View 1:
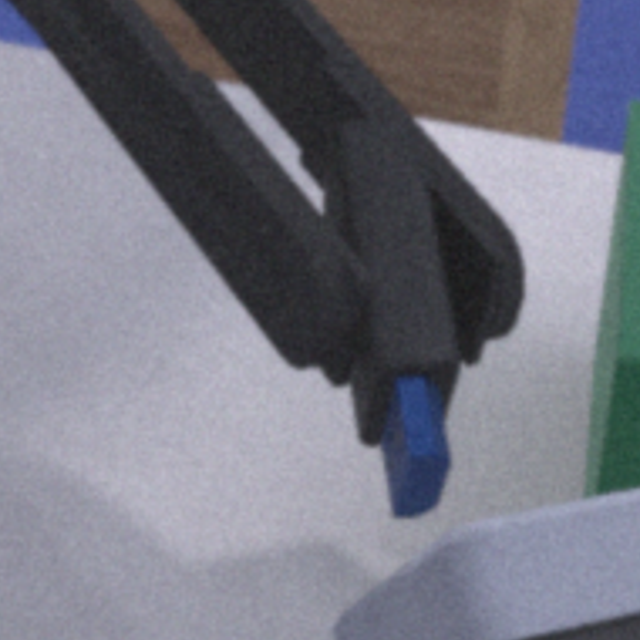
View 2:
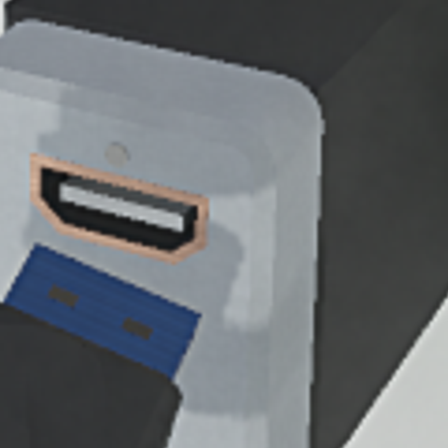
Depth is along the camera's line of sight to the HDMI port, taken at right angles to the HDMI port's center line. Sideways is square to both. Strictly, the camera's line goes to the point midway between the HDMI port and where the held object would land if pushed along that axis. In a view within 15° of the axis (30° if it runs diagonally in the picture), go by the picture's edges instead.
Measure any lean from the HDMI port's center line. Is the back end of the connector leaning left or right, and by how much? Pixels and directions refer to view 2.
Right, 12.4°

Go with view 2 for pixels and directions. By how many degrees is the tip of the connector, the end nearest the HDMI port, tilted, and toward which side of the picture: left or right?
12.4° to the left

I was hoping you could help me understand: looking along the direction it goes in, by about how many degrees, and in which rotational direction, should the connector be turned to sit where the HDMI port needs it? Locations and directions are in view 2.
16.3° counterclockwise

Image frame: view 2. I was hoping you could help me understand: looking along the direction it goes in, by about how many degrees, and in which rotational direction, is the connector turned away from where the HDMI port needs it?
16.3° clockwise

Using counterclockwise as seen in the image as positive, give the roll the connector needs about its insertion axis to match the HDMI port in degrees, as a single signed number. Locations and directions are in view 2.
16.3

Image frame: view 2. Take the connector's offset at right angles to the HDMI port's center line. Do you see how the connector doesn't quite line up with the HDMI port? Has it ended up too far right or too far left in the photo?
It's ended up too far right.

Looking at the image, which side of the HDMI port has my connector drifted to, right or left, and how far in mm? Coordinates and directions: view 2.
Right, 4.4 mm

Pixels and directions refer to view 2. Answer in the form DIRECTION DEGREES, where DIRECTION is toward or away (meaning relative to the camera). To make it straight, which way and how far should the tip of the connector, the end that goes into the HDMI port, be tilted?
away 6.5
